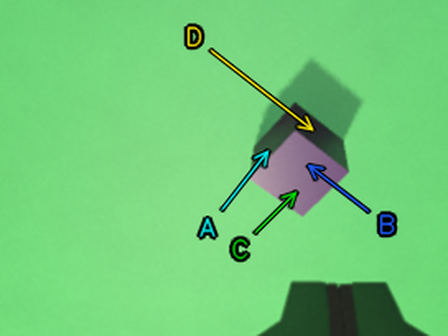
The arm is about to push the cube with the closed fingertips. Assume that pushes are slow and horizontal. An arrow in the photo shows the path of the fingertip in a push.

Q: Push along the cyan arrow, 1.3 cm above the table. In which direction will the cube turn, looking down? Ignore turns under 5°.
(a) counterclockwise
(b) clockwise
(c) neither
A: b
